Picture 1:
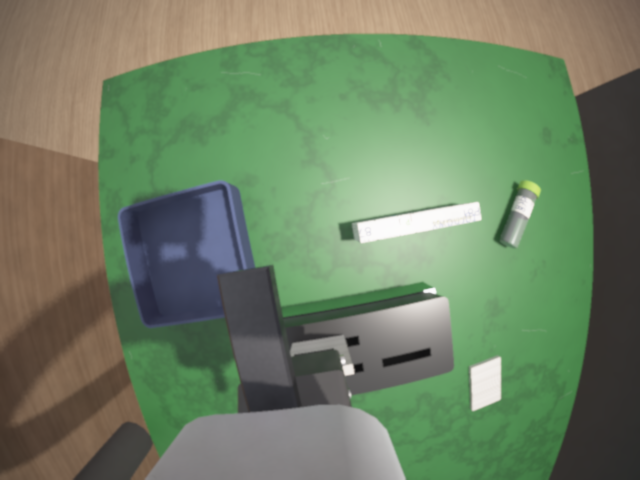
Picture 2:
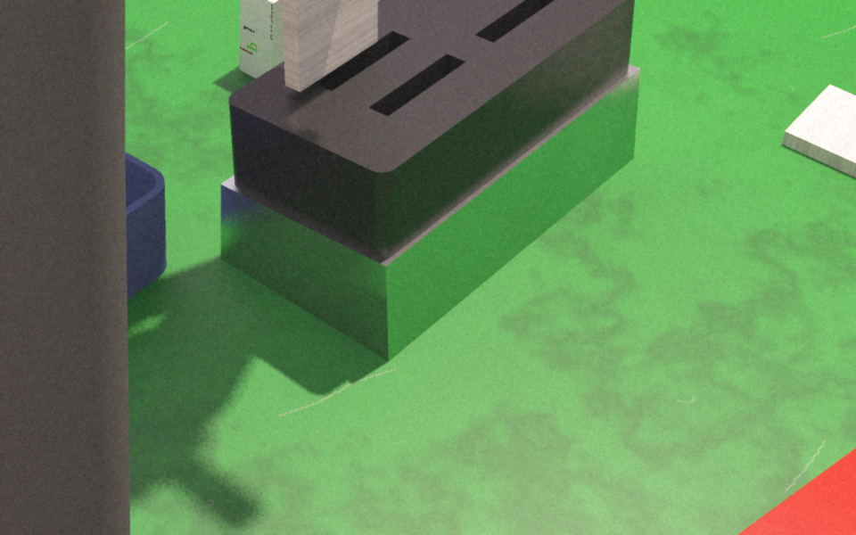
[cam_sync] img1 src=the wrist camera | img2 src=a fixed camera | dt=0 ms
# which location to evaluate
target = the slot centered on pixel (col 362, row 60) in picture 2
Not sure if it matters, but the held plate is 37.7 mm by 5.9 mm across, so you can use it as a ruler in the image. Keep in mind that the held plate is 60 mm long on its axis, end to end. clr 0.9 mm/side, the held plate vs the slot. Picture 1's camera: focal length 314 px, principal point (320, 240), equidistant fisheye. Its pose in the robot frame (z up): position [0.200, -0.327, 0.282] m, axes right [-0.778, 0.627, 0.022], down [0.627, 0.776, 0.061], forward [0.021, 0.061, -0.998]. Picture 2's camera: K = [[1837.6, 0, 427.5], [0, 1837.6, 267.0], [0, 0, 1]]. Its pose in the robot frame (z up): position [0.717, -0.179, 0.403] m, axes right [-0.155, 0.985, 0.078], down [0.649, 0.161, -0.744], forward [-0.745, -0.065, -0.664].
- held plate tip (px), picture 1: (318, 343)
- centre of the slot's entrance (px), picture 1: (333, 345)
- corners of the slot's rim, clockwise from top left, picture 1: (305, 344), (358, 335), (360, 345), (307, 354)
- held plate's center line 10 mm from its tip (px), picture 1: (318, 347)
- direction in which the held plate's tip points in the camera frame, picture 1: [-0.01, 0.03, 1.00]
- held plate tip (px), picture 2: (332, 63)
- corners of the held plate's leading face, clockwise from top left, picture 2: (285, 85), (363, 35), (377, 41), (299, 92)
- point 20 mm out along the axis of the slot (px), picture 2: (362, 5)
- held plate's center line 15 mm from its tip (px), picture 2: (331, 21)
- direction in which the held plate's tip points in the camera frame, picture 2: [-0.01, 0.78, 0.62]
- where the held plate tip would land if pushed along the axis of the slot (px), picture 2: (332, 69)
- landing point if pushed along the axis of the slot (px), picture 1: (318, 342)
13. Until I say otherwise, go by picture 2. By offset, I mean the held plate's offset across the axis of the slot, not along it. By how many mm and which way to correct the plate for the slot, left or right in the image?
9.6 mm right
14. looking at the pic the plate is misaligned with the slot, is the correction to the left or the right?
to the right
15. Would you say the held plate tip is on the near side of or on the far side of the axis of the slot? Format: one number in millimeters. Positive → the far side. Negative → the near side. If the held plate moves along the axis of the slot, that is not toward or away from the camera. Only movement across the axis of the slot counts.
-5.0
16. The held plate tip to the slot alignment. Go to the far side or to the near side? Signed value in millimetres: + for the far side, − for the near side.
5.0
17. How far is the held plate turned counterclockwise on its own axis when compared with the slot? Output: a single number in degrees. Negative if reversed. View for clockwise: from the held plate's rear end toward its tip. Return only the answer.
0
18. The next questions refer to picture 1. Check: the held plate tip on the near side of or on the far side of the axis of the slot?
near side
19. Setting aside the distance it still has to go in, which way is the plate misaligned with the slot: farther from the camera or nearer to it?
Nearer
